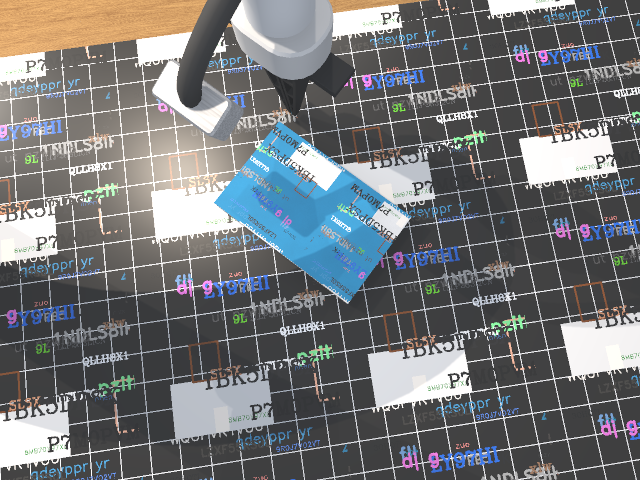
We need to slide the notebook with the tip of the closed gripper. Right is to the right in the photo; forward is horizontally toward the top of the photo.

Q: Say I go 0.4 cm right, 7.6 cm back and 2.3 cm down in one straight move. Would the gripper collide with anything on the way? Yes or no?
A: Yes
